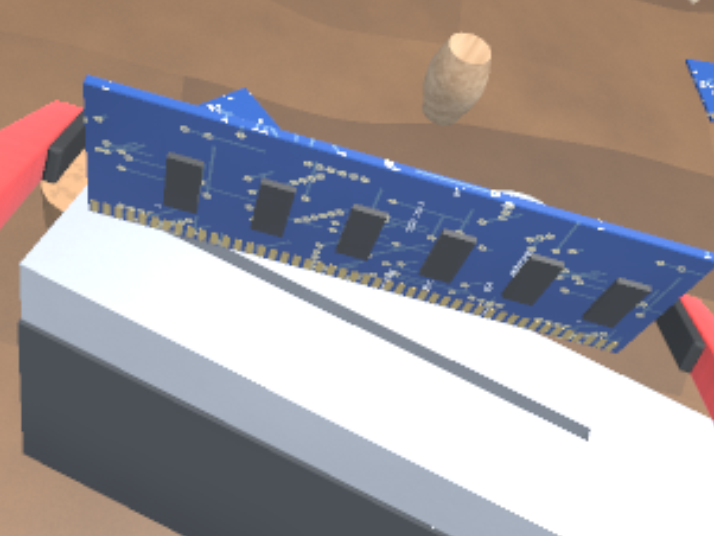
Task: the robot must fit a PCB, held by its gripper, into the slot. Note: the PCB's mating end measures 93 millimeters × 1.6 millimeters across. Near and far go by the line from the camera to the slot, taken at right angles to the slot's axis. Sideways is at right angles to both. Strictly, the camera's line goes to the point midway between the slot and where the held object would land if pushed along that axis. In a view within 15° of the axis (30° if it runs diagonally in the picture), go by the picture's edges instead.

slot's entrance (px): (353, 318)
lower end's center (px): (360, 280)
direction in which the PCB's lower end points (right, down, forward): [-0.24, 0.56, 0.79]
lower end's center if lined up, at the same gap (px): (372, 278)
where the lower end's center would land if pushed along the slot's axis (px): (342, 320)
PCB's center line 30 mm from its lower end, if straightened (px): (411, 171)
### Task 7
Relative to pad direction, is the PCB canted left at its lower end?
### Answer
no
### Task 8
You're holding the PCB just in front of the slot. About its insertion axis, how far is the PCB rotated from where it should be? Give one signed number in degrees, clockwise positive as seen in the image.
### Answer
-13°
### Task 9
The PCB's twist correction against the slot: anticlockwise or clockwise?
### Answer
The twist correction is clockwise.
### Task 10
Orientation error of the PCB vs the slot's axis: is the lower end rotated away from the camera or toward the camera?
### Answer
away
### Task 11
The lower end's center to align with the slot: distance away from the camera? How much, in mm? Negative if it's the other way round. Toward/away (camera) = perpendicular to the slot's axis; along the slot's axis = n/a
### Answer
1.5
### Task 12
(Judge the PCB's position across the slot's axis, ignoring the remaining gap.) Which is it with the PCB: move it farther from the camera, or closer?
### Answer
Move it farther from the camera, 1.5 mm.
